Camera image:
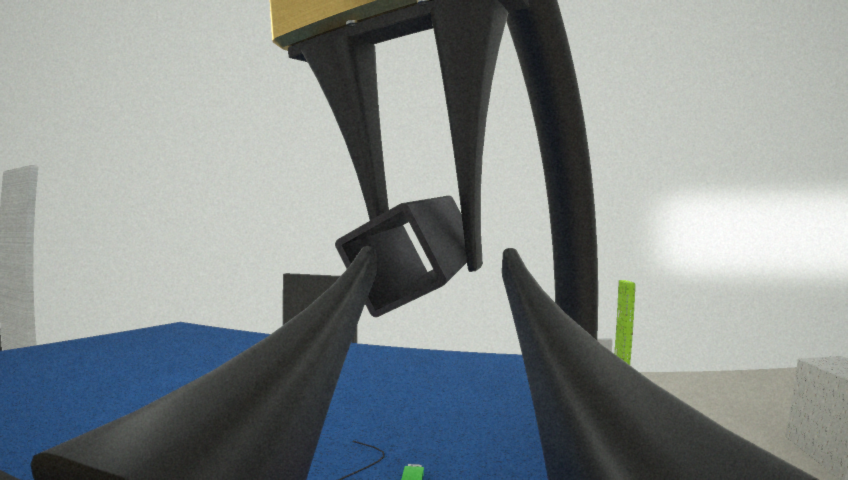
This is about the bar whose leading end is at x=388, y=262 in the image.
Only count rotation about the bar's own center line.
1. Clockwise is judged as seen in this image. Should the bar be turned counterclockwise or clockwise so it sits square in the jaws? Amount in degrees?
clockwise, 22°

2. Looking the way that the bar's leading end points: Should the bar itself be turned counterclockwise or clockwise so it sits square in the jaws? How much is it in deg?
counterclockwise, 22°

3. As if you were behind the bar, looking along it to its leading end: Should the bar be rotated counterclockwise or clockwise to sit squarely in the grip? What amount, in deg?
counterclockwise, 22°

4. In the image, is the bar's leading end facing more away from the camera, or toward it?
toward
